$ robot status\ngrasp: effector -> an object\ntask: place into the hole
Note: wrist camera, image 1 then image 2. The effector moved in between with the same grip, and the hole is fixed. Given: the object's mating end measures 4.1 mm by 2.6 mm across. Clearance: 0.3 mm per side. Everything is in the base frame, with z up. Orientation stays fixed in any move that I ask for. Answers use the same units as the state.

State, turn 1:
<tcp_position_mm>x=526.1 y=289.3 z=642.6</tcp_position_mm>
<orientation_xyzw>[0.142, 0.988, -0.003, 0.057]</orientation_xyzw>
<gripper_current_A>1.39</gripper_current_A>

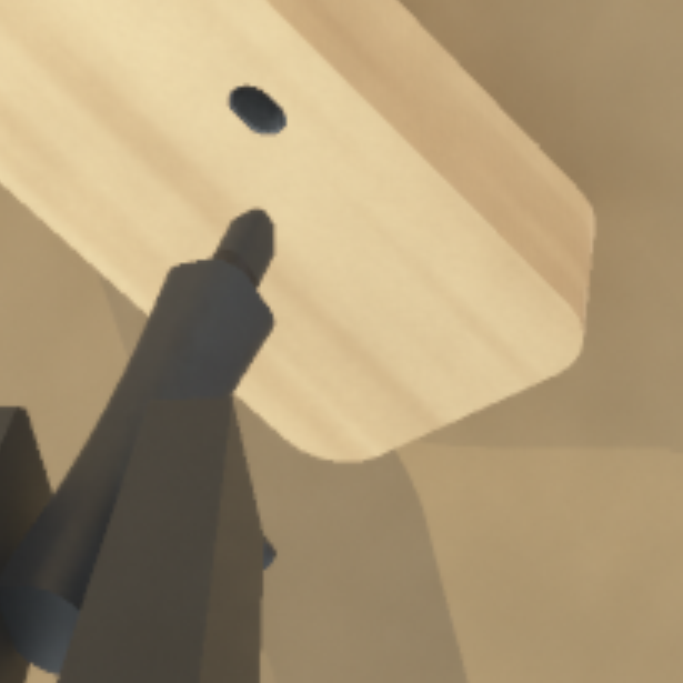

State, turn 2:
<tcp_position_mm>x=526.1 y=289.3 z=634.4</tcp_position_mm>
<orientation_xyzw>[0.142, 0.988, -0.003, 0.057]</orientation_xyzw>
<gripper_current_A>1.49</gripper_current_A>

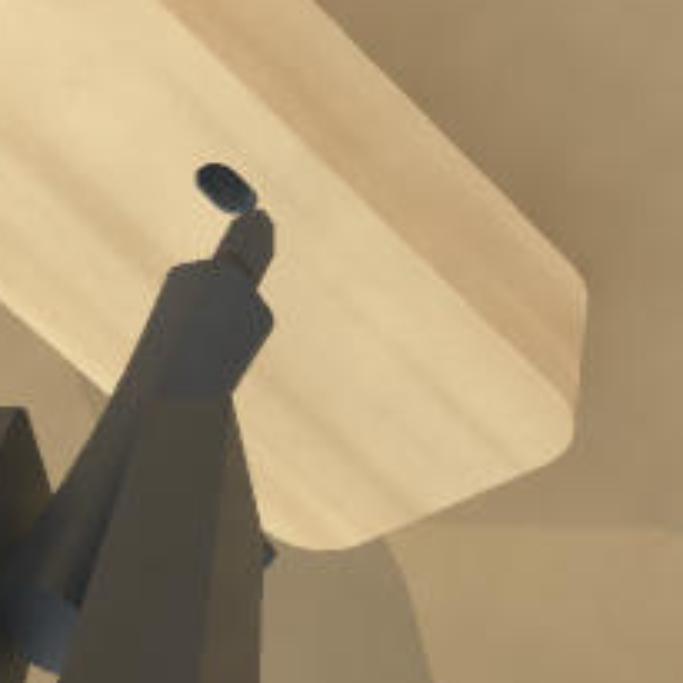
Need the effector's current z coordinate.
634.4
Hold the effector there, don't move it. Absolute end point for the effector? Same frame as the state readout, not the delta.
x=526.1 y=289.3 z=634.4
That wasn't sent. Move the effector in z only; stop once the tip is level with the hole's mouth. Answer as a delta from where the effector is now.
x=0.0 y=0.0 z=-1.8
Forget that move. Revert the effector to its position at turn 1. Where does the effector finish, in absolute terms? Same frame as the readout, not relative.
x=526.1 y=289.3 z=642.6
